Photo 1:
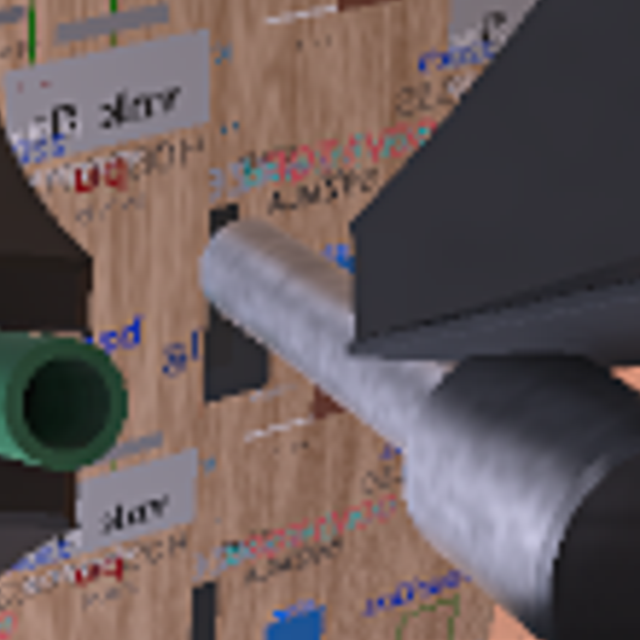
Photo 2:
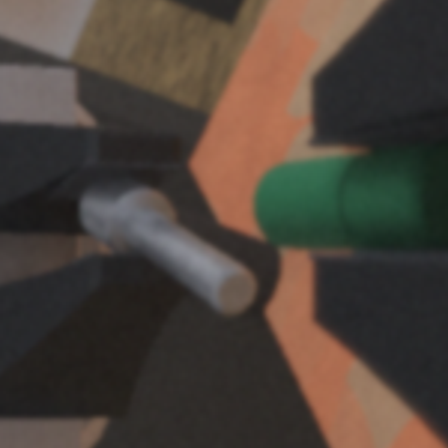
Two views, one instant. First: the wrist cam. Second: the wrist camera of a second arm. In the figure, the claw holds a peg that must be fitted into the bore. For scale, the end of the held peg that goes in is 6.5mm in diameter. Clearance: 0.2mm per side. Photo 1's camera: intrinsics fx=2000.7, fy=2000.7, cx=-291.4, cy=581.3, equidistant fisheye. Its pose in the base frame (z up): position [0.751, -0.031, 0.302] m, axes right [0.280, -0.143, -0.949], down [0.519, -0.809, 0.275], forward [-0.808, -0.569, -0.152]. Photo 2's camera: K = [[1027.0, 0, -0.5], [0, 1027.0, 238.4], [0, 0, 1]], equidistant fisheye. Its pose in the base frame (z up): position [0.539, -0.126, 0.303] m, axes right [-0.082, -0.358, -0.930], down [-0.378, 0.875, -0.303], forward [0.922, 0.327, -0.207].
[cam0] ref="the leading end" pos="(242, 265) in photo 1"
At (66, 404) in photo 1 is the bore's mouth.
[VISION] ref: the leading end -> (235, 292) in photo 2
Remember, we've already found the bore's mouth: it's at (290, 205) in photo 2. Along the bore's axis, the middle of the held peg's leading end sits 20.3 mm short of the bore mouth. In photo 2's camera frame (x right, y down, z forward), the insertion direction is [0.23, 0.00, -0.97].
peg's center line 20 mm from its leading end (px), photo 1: (385, 364)
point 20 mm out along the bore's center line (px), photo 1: (179, 427)
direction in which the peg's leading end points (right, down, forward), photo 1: [-0.15, -0.41, 0.90]
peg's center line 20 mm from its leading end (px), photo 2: (174, 250)
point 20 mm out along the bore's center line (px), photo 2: (212, 210)
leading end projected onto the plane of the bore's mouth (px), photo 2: (317, 301)
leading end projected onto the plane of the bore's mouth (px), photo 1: (120, 263)
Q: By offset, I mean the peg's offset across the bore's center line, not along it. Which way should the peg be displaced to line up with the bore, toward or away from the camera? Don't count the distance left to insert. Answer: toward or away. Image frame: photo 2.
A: toward
